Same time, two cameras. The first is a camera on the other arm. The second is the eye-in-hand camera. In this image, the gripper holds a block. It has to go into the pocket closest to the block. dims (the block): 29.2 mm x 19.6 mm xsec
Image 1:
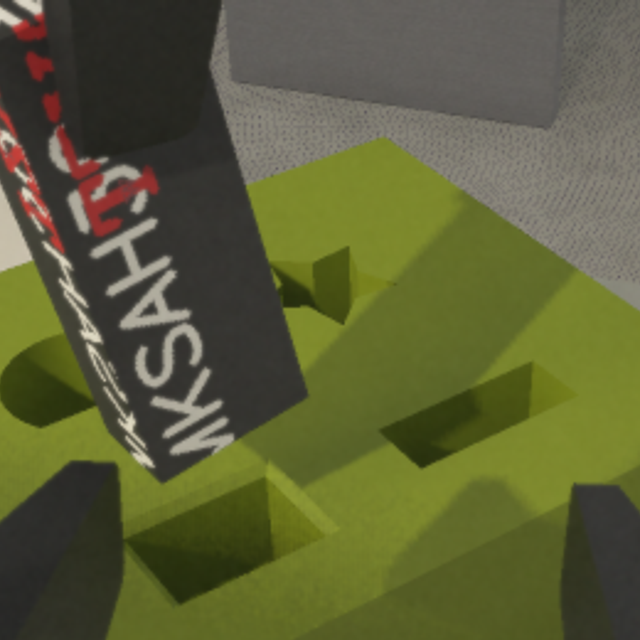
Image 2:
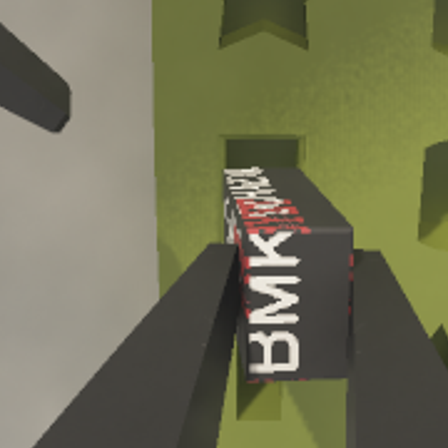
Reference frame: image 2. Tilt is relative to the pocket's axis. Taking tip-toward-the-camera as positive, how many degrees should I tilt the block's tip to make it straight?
9 degrees
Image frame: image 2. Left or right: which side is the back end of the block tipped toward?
Right
